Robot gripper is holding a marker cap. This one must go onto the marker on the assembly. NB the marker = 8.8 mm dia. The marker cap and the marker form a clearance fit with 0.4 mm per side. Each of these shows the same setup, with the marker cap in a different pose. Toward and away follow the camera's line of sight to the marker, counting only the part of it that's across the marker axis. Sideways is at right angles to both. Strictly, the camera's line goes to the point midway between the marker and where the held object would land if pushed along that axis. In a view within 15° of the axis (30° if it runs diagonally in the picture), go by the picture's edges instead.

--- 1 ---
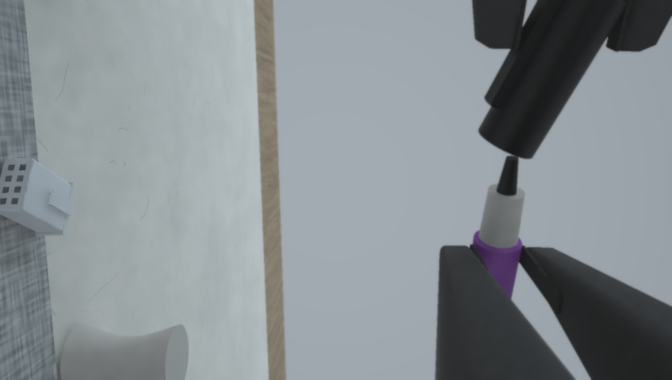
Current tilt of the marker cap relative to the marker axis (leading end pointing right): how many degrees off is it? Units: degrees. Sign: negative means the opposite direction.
-20
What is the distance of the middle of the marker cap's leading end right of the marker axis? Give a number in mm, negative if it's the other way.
-2.1
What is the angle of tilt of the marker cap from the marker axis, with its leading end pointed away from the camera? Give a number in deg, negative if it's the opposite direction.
-8
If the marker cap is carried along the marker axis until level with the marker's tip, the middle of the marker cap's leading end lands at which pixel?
(502, 158)
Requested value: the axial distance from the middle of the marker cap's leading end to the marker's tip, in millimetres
3.3

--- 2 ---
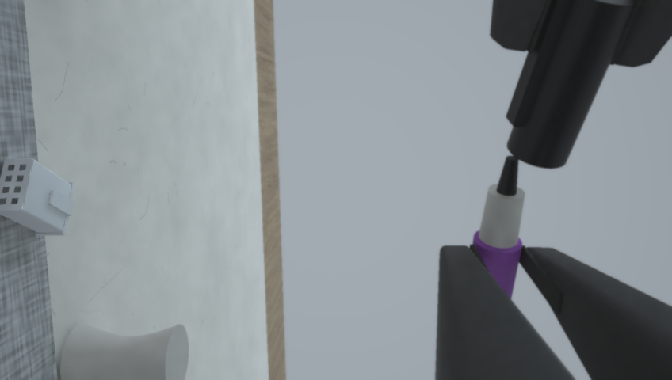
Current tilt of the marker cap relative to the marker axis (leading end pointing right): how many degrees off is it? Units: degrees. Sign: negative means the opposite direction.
-9
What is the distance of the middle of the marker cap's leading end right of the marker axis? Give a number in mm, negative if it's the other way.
+4.5
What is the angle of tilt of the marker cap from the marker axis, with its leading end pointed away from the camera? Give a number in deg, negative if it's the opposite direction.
+4
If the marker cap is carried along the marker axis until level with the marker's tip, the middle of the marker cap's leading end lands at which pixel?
(534, 158)
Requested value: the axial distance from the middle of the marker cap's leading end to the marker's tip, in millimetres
1.2

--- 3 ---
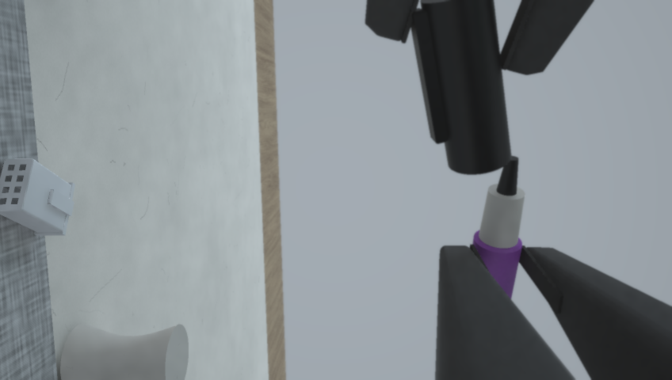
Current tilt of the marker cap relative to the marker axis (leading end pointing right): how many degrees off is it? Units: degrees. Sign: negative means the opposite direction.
+14
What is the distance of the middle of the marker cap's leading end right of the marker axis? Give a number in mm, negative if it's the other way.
-6.5
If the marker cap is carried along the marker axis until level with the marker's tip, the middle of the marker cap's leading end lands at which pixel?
(478, 168)
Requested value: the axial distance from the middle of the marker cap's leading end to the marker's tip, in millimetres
1.7

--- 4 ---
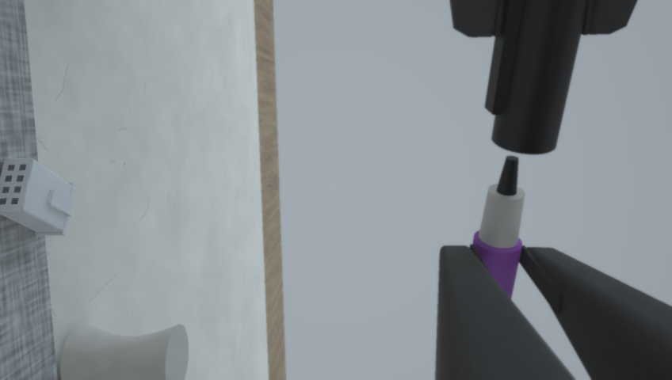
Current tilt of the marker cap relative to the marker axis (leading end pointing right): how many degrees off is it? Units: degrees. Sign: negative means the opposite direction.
0
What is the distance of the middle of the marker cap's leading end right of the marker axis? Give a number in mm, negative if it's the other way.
+1.6
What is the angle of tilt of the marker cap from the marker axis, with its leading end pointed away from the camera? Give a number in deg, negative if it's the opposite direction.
0
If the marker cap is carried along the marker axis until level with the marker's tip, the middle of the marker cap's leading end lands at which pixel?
(518, 166)
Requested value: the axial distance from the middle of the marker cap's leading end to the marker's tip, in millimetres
5.2
